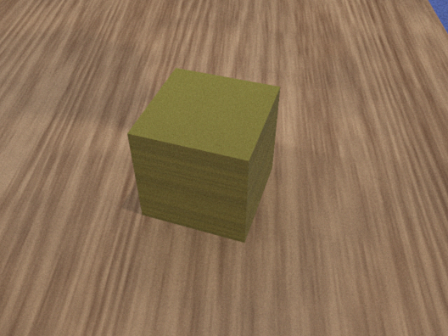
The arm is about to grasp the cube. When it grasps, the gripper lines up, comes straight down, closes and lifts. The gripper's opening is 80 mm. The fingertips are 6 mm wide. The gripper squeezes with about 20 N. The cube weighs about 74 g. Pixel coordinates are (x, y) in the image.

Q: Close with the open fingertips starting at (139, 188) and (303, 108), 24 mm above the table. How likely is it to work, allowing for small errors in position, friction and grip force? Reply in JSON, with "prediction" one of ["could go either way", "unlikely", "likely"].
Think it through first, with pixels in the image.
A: Way in: clear.
The fingers overlap it by 19 mm from their tips.
Width at the pads: 54 mm
Once gripped, the pads press on it about 15° from head-on.
Weight: about 74 g
Center of mass: (209, 152), 4 mm horizontally from the middle of where it's gripped
The pads can hold that.
Answer: {"prediction": "likely"}
